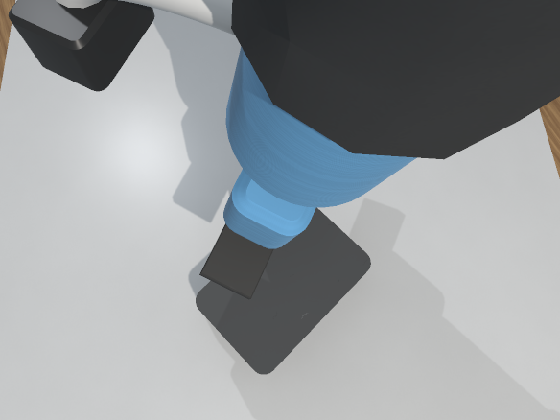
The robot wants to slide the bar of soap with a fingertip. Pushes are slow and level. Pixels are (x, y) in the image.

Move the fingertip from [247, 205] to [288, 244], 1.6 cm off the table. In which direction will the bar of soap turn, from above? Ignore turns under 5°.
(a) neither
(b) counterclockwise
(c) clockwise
c
